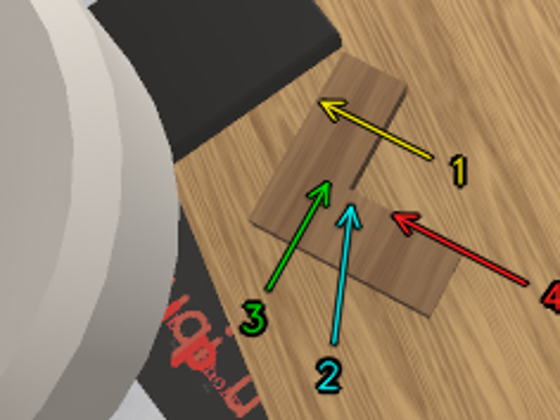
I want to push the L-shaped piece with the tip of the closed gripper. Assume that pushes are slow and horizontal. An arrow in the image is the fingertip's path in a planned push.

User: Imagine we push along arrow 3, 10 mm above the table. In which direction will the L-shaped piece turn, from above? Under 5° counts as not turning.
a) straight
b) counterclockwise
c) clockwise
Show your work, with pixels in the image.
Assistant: The push goes from (268, 289) to (326, 184).
In the image, it goes mostly up.
The center of mass is at (353, 193).
The push's line passes left of the center of mass.
Pushing up, left of the center of mass, turns it clockwise.
Answer: c
